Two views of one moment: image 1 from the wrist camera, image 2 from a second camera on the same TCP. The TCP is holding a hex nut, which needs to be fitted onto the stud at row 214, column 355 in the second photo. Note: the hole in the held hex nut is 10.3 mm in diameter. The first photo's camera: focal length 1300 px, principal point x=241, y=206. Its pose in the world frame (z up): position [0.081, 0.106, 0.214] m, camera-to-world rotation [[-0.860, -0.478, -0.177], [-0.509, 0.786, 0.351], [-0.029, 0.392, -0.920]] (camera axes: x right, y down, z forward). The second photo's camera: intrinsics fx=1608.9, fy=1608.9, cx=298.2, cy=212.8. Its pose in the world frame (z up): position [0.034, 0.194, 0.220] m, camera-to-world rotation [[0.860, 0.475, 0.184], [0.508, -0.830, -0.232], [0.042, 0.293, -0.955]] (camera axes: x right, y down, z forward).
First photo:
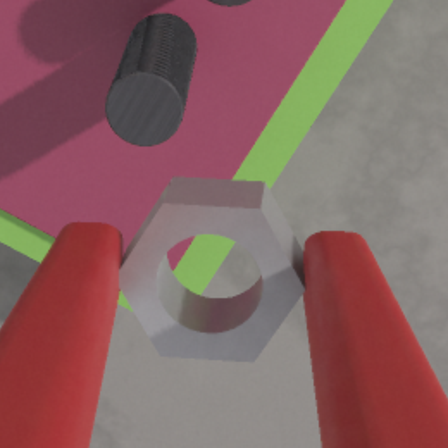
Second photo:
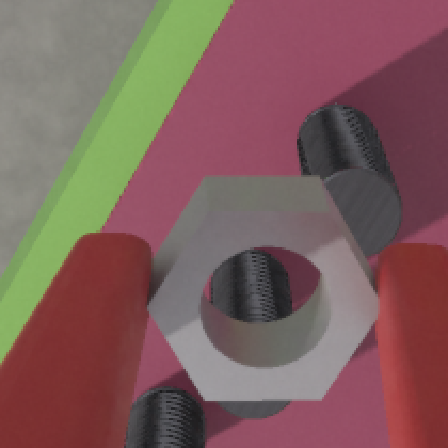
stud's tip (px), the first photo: x=143, y=110
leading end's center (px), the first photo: x=216, y=252
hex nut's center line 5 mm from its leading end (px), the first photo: x=212, y=270
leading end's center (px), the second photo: x=259, y=266
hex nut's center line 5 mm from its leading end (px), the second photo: x=263, y=290
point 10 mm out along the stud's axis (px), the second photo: x=363, y=245
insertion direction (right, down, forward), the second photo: [-0.04, -0.29, 0.96]
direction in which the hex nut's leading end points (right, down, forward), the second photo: [-0.08, -0.35, 0.93]
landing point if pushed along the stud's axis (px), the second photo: x=254, y=169
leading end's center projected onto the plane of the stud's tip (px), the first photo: x=228, y=148
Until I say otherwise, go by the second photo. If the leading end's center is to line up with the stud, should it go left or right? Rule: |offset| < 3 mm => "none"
right
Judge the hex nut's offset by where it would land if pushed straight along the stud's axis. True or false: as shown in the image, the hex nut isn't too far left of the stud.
False
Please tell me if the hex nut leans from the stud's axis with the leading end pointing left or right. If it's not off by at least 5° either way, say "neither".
neither
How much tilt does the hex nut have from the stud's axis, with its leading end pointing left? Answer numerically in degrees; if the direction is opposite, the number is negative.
+2
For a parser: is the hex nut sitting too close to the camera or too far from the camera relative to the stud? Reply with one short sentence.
It is too close to the camera.
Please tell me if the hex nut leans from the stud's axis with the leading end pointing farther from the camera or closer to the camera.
closer
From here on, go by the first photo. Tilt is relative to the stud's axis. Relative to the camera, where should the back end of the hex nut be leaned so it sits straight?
Away from the camera
